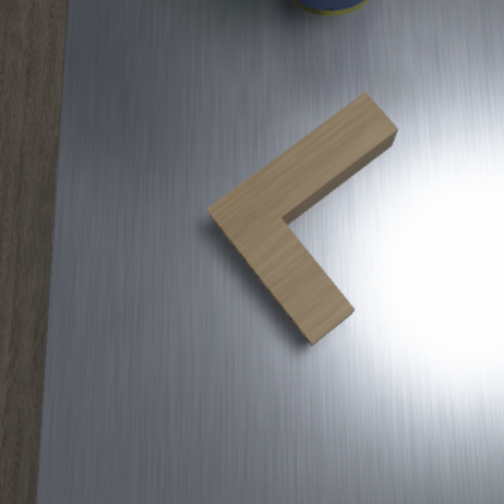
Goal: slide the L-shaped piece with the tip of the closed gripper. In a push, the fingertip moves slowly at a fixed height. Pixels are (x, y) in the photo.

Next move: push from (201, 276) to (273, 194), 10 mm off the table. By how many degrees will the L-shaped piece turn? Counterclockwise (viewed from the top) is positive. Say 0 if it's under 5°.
-27
